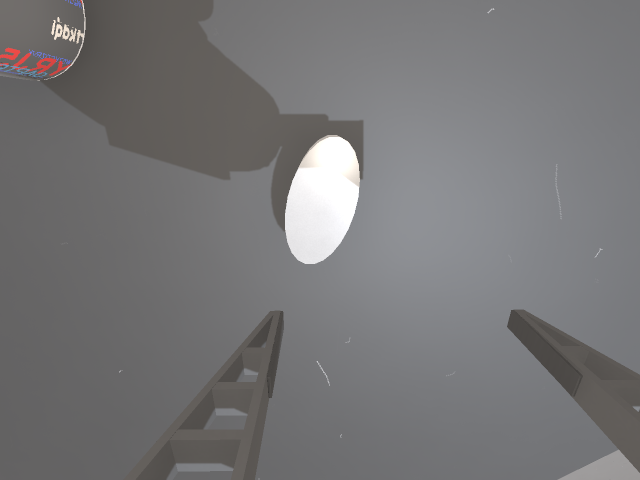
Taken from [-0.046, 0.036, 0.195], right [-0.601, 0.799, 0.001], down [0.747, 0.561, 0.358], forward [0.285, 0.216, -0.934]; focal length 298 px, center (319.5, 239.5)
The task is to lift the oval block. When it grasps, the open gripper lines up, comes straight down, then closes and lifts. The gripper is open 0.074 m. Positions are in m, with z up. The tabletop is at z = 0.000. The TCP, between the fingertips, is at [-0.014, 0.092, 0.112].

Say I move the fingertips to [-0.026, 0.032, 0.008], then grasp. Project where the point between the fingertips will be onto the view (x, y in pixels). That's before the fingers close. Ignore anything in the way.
[294, 150]

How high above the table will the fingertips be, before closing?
0.008 m

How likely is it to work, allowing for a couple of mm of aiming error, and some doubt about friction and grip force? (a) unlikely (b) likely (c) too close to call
a

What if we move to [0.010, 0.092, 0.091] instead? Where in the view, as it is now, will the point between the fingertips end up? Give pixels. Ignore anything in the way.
[346, 326]

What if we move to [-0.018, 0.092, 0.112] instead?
[405, 309]
